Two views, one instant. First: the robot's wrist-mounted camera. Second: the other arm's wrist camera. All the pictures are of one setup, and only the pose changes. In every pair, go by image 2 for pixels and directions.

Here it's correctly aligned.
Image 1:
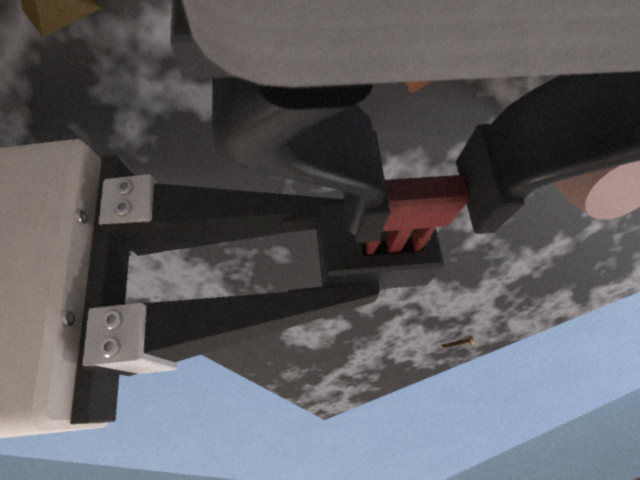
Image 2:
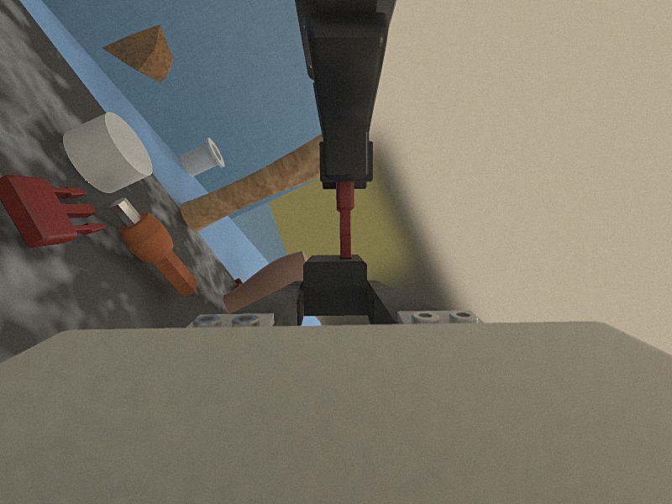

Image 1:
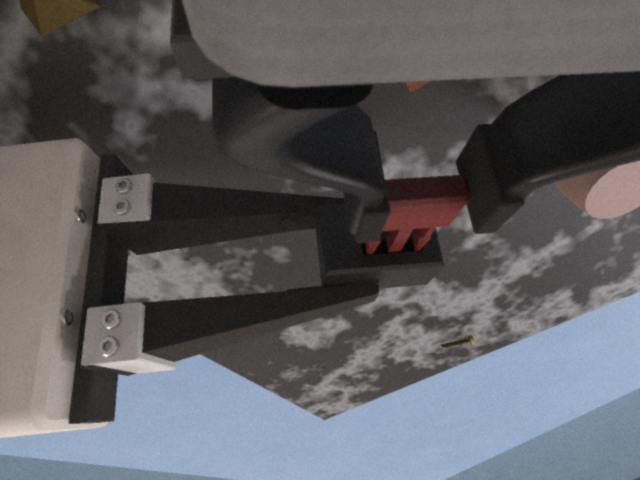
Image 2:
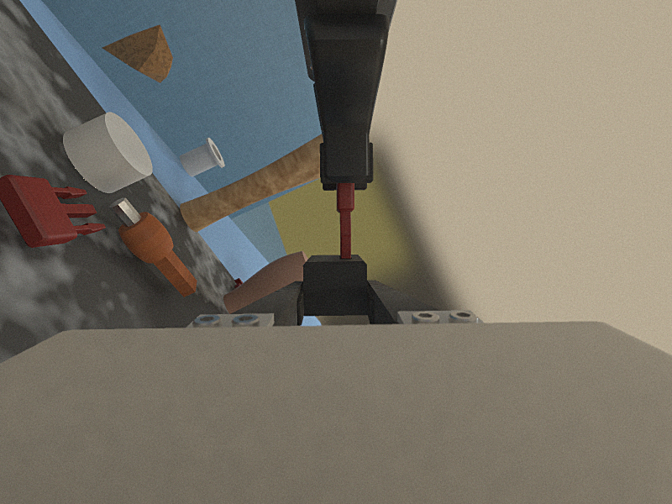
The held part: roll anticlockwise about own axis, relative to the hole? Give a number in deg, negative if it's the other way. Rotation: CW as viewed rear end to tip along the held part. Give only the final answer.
0

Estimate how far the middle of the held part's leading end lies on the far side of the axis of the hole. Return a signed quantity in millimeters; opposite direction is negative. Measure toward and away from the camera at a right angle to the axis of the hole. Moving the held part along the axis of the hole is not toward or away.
0.2

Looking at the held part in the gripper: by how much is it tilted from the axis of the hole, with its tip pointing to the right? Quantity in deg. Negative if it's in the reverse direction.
0

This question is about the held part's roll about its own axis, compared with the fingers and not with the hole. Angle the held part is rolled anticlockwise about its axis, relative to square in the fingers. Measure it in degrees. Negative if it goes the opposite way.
0

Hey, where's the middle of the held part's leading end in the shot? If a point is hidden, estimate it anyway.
(345, 256)

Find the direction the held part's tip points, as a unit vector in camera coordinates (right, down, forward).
[0.01, 1.00, 0.09]

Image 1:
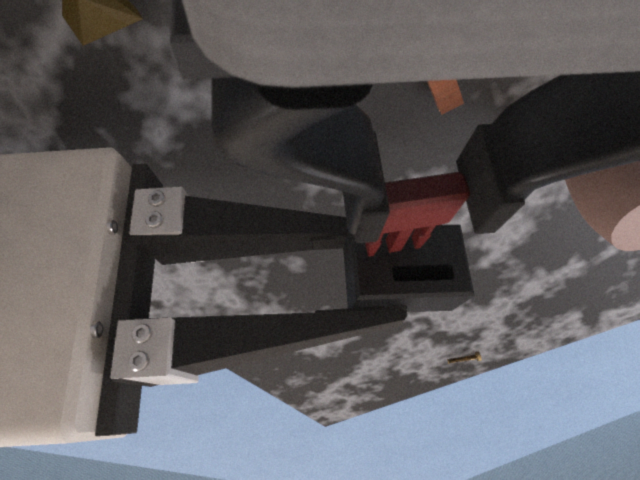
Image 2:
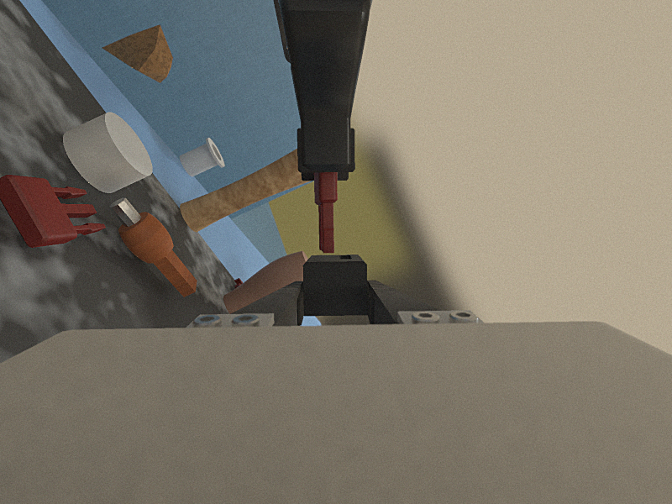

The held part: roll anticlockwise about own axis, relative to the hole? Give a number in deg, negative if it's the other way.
8

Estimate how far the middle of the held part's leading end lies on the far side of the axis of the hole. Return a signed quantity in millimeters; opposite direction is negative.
-9.5

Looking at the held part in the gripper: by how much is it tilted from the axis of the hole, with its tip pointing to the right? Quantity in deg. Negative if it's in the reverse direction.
0

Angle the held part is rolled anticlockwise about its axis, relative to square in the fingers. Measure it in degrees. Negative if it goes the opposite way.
5

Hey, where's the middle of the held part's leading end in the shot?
(326, 251)

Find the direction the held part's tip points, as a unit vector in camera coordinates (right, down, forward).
[0.02, 0.99, 0.10]

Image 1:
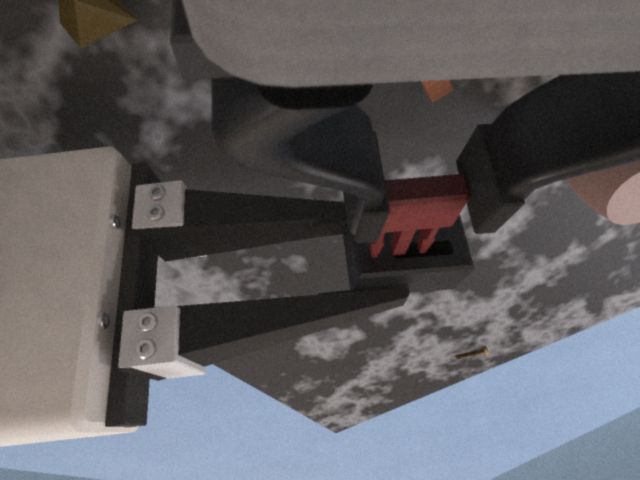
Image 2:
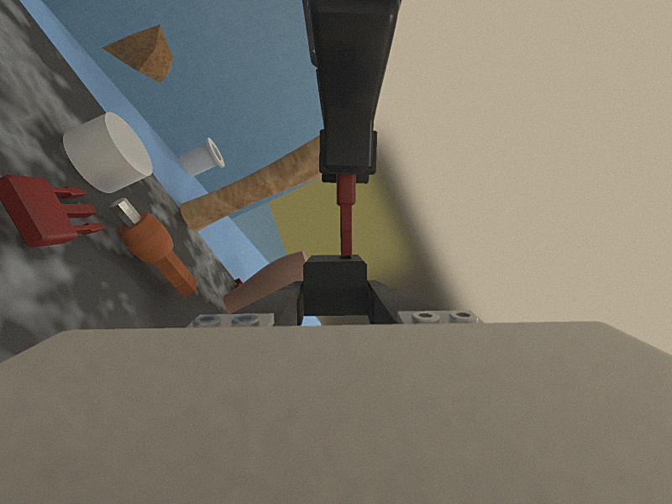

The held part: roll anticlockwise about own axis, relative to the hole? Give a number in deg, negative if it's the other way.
0

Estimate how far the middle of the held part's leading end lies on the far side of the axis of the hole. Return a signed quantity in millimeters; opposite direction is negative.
-8.7

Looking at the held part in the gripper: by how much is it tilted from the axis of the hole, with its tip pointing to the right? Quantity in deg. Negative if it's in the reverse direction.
0

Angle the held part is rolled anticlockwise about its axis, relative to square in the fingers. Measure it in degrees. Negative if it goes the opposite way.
0

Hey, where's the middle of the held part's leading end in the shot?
(346, 253)

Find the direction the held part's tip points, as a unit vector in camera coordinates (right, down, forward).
[0.01, 0.99, 0.12]

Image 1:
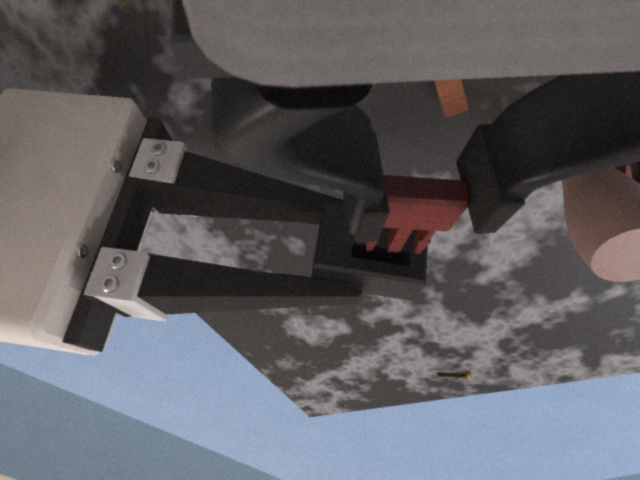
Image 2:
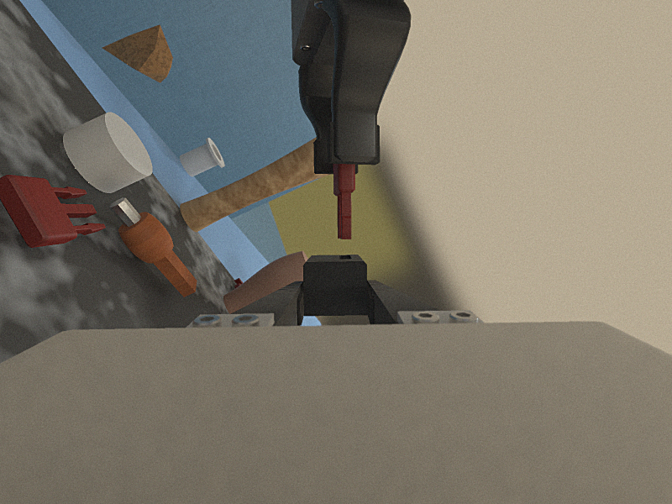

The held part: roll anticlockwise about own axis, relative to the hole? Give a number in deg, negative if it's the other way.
5

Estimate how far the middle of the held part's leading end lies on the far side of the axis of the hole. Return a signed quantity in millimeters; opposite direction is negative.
2.3

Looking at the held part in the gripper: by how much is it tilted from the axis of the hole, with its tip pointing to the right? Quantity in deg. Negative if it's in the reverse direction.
0

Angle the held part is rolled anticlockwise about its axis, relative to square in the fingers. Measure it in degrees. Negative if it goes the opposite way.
-9

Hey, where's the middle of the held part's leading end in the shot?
(344, 238)

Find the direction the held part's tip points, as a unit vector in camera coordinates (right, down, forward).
[0.01, 1.00, 0.09]

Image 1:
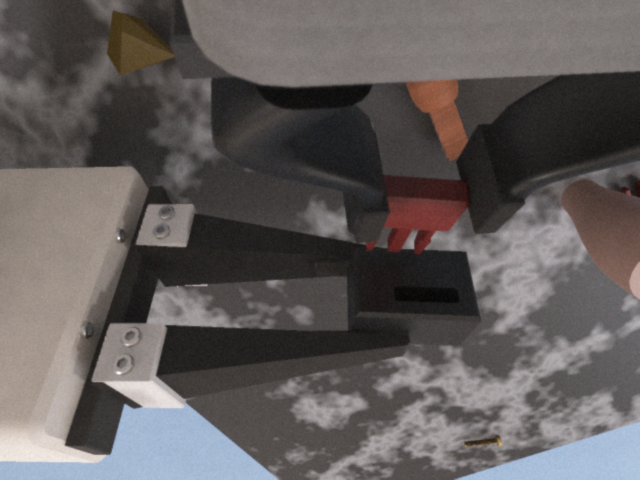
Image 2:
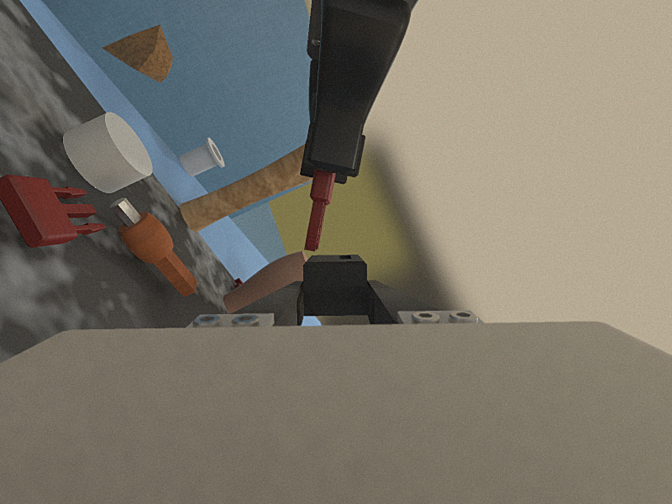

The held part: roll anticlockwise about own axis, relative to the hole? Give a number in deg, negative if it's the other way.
-2

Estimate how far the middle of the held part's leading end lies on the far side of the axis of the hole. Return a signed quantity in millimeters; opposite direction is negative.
-9.7

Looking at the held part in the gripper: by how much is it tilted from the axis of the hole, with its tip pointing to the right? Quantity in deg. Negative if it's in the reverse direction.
-12

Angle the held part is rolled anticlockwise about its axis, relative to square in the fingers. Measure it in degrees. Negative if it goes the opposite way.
-9

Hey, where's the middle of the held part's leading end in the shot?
(311, 249)

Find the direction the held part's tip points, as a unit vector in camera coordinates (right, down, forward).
[-0.19, 0.98, 0.08]
